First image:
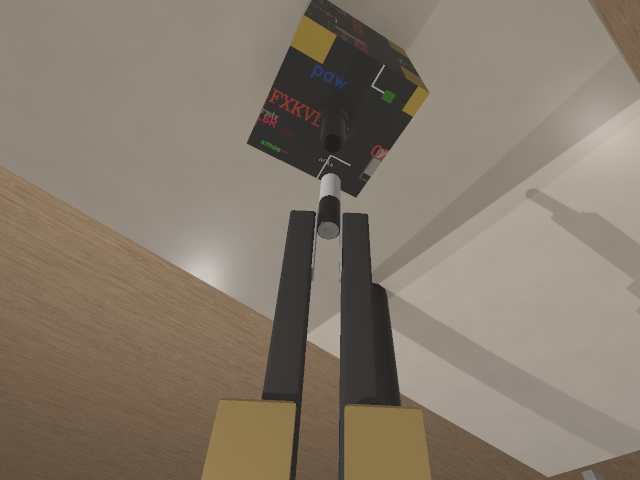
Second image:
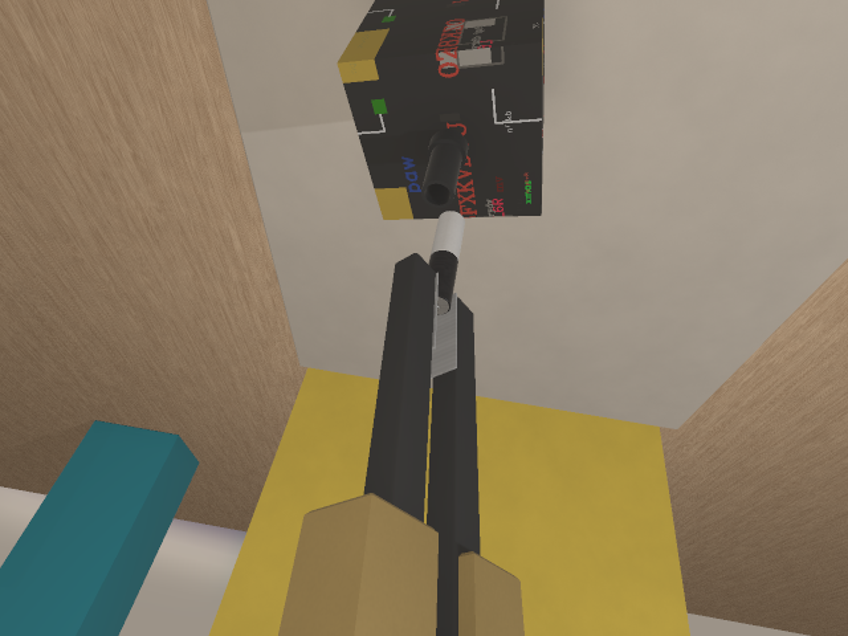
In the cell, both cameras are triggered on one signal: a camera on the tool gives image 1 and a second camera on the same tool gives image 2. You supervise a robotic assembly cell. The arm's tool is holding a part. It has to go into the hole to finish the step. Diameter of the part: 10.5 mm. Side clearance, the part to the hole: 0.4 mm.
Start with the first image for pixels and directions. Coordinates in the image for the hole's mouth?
(332, 143)

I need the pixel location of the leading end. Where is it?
(330, 181)

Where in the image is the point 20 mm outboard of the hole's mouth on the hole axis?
(331, 159)

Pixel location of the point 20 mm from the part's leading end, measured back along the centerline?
(329, 201)

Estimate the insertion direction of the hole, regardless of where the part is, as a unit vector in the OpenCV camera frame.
[0.03, -0.60, 0.80]

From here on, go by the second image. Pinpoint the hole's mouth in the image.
(437, 194)

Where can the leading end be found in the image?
(451, 221)

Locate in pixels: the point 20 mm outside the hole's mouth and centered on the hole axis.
(430, 224)

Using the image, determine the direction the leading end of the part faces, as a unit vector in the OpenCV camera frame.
[0.15, -0.76, 0.63]

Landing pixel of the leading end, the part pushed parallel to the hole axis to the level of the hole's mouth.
(459, 184)

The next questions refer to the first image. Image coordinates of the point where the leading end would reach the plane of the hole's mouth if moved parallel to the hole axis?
(331, 161)

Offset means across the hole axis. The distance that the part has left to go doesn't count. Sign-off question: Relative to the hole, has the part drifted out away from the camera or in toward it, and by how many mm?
Out away from the camera, 11.2 mm

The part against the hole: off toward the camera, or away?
away

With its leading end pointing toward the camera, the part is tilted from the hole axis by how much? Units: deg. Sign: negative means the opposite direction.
0

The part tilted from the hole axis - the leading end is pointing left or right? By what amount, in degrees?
0 degrees

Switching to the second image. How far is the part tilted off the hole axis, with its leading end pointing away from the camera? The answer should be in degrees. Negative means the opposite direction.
0

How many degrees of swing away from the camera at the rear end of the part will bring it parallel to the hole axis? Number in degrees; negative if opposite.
0
